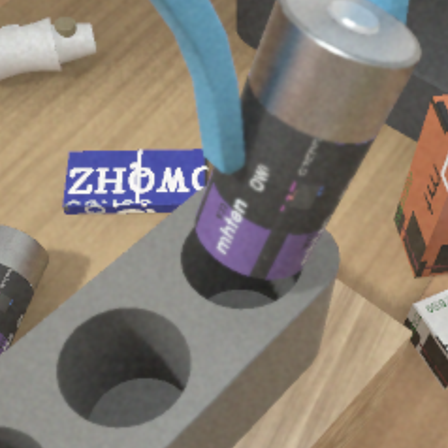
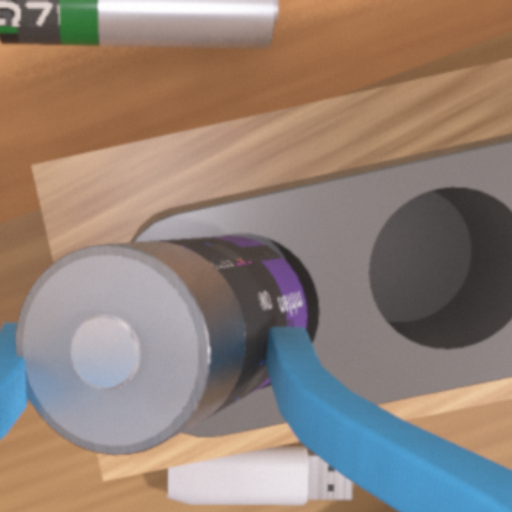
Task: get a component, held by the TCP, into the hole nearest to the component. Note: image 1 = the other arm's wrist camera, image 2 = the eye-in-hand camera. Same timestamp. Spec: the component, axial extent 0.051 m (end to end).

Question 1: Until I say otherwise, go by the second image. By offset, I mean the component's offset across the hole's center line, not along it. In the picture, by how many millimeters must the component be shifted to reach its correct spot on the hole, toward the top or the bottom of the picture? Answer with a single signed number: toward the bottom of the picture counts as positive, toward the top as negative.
+0.7 mm

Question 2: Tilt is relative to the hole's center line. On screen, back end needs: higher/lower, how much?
Lower, 2°

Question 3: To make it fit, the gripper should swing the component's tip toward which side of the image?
Left

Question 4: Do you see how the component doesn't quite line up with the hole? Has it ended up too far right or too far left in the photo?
It's ended up too far left.

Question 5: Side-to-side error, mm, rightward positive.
-2.0 mm

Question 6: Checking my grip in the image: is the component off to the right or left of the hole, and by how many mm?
Left, 2.0 mm
